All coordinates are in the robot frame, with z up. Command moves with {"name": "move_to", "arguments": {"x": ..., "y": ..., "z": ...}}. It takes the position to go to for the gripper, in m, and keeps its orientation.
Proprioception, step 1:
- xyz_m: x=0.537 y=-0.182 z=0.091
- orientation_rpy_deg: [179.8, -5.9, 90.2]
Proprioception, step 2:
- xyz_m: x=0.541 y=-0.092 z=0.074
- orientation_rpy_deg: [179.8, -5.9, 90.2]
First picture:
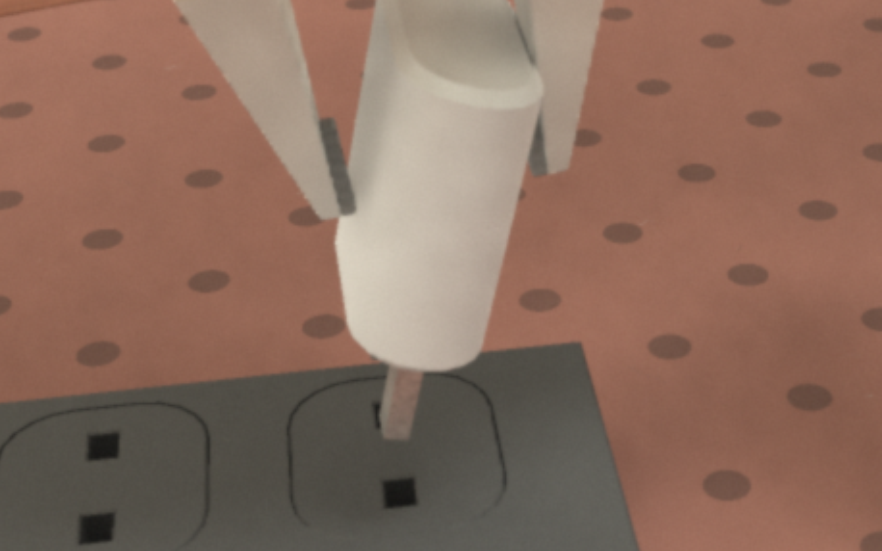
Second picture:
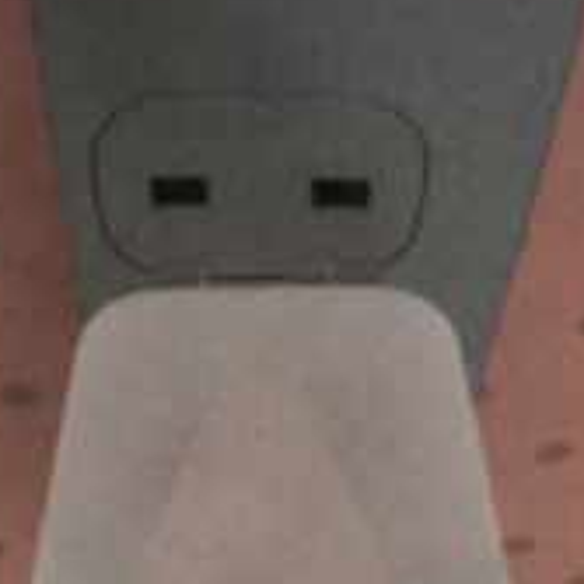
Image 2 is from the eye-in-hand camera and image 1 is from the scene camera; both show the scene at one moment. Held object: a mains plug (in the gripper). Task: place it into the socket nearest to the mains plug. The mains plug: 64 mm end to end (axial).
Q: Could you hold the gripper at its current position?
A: {"name": "move_to", "arguments": {"x": 0.541, "y": -0.092, "z": 0.074}}
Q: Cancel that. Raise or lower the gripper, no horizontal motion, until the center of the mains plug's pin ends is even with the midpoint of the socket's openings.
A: {"name": "move_to", "arguments": {"x": 0.541, "y": -0.092, "z": 0.060}}
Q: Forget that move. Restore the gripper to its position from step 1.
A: {"name": "move_to", "arguments": {"x": 0.537, "y": -0.182, "z": 0.091}}
